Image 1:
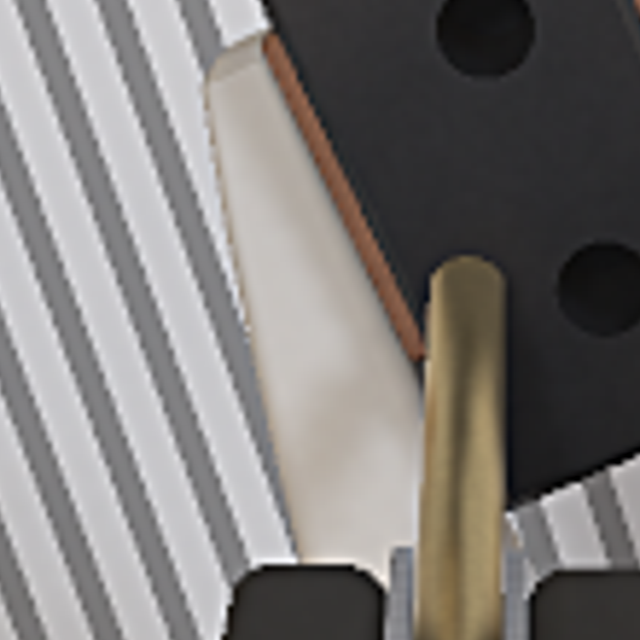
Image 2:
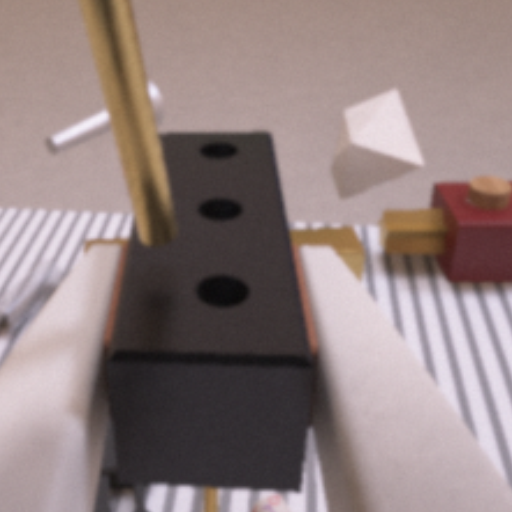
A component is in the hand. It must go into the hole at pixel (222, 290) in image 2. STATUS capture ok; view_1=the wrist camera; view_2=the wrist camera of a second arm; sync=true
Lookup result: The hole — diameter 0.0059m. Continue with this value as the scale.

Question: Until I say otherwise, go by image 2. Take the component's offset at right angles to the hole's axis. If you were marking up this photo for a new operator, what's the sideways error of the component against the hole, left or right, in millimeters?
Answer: Left, 6.9 mm

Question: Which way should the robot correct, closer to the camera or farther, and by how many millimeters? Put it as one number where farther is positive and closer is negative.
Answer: -4.6 mm

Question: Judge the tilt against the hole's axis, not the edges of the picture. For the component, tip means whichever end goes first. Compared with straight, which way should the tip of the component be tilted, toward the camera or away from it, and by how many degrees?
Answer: Toward the camera, 14°

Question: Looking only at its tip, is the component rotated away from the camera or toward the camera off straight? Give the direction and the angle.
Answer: Away from the camera, 14°

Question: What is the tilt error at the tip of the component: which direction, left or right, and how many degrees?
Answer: Right, 7°

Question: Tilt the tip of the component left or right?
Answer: Left

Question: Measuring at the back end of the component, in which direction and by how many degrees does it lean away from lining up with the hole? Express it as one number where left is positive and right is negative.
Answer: +7°
